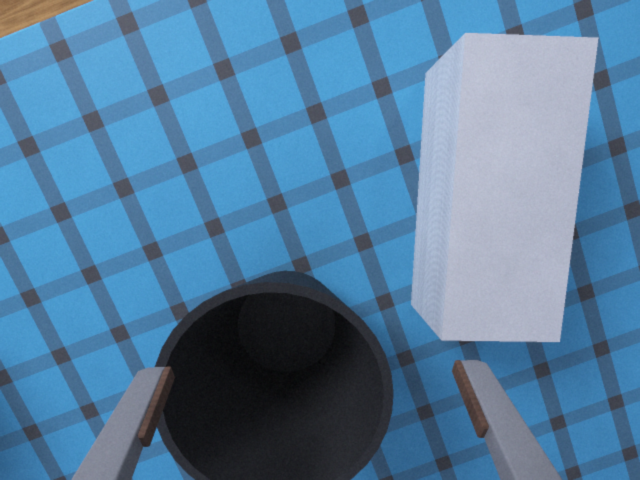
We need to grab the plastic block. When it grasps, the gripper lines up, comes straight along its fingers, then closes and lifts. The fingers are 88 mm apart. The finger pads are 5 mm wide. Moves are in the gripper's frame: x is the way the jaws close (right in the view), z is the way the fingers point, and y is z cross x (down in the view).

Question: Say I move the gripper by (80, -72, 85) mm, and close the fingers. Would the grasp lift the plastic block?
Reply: Yes
